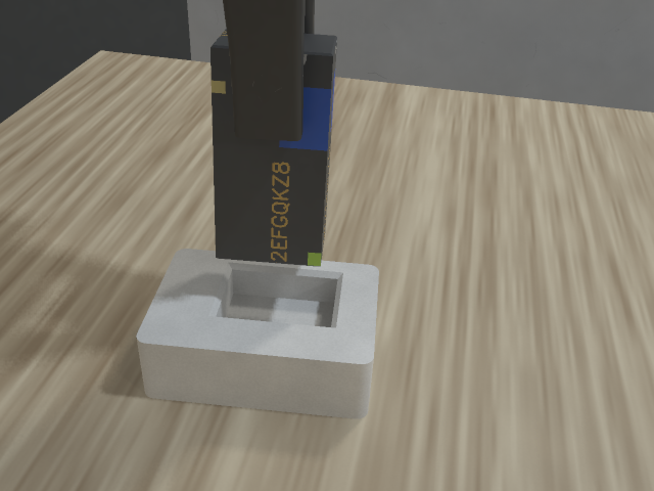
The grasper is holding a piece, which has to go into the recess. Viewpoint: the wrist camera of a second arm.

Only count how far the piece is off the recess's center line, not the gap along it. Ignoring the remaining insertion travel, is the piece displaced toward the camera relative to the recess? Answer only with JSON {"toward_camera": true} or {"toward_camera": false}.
{"toward_camera": false}

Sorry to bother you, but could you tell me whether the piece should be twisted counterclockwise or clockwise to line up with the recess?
Clockwise

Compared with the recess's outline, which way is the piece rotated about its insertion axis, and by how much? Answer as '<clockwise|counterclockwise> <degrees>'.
counterclockwise 2

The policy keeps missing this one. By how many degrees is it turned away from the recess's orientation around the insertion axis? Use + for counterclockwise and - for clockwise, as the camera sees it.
2°

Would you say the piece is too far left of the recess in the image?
Yes

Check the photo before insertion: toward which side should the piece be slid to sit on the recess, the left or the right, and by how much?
The right, 2.5 mm

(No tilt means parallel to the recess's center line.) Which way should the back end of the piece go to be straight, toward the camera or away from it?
Toward the camera, by 5°.

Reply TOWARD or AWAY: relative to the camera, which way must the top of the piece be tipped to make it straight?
TOWARD
